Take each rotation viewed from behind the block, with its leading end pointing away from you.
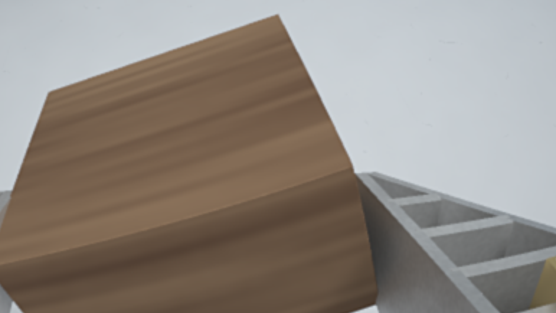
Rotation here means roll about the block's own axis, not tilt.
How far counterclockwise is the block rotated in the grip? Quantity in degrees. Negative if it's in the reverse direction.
17
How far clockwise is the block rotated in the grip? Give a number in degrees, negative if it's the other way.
-17
